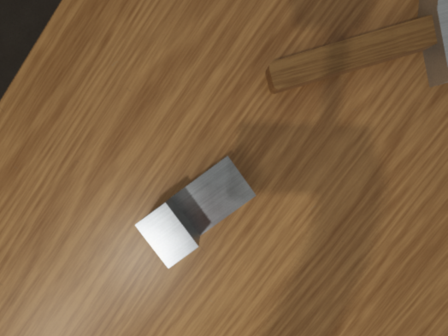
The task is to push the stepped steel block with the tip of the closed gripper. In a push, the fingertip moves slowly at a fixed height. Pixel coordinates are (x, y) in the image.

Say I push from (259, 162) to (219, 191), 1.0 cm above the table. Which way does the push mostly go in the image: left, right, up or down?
left

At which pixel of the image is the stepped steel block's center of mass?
(187, 215)

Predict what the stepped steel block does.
It slides along with almost no turn.
